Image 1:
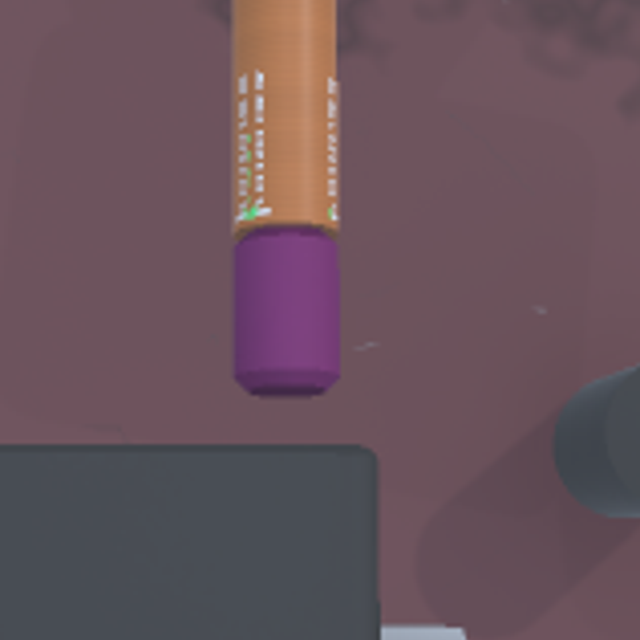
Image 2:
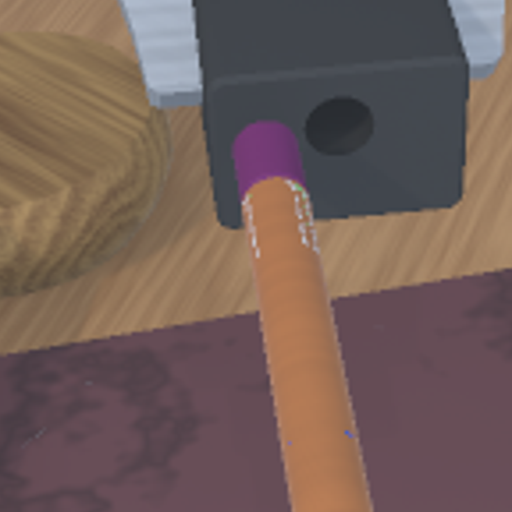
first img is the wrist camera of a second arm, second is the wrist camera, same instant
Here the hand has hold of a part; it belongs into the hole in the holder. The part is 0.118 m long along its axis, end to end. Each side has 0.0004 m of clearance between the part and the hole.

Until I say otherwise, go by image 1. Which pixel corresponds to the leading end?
[287, 391]
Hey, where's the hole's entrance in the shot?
[155, 458]
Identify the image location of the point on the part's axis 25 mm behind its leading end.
[284, 65]
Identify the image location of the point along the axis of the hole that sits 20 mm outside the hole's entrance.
[155, 197]
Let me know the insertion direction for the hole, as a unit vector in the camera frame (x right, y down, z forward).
[0.00, 0.99, -0.14]
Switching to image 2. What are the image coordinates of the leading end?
[264, 143]
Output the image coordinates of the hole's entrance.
[339, 127]
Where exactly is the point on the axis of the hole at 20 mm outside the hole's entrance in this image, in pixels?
[363, 229]
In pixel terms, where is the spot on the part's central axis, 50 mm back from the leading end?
[318, 437]
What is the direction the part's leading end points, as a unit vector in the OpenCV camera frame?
[-0.14, -0.77, 0.62]
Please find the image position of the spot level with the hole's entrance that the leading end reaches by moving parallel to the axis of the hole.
[260, 120]
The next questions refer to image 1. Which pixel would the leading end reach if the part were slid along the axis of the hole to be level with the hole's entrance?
[287, 455]
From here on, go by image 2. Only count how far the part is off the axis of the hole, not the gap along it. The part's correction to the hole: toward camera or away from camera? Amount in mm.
Away from camera, 3.5 mm.
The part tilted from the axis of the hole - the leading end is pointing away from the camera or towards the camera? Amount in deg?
0°
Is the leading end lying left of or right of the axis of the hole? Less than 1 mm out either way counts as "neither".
left
